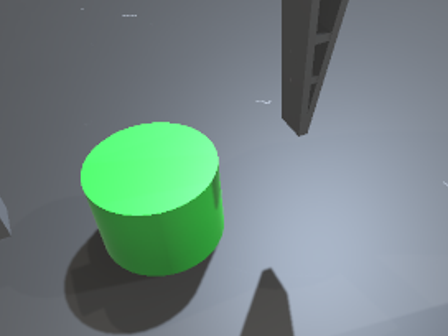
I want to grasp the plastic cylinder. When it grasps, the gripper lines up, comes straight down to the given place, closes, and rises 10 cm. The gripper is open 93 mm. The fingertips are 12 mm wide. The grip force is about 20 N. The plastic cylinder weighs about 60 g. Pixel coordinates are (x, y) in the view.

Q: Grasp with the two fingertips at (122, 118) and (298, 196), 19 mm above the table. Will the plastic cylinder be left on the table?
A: Yes
